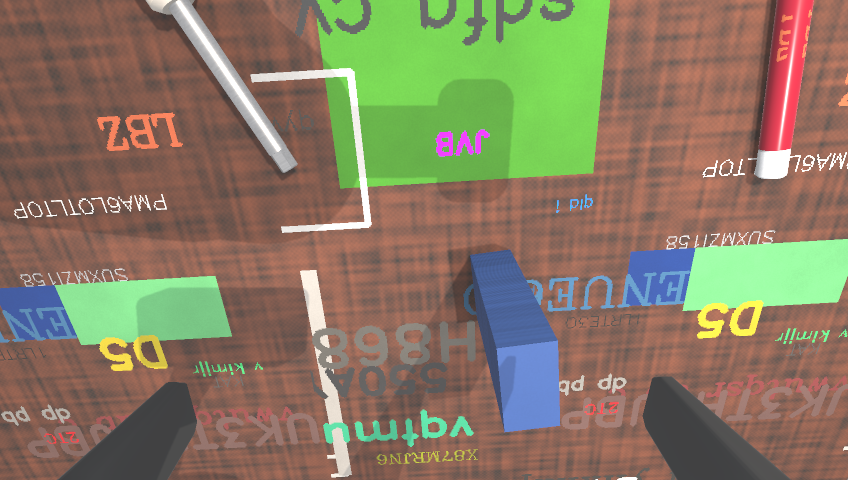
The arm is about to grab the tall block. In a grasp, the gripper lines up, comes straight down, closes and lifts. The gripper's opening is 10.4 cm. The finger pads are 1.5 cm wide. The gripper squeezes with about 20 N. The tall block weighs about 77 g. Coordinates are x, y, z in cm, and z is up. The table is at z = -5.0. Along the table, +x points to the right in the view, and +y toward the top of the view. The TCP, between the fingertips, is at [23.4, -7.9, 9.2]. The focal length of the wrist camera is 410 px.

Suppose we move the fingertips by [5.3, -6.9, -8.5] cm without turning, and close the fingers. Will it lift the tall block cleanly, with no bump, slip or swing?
Yes.

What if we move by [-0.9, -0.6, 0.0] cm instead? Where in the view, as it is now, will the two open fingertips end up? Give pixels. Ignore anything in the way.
[158, 423] and [603, 417]

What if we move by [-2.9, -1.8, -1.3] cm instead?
[123, 419] and [505, 414]

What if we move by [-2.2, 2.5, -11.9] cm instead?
[263, 175] and [483, 173]

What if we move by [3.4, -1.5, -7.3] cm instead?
[375, 298] and [629, 296]

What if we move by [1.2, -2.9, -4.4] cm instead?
[307, 374] and [599, 370]

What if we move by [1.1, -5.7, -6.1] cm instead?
[323, 401] and [571, 397]

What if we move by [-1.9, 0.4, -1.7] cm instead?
[151, 343] and [546, 339]
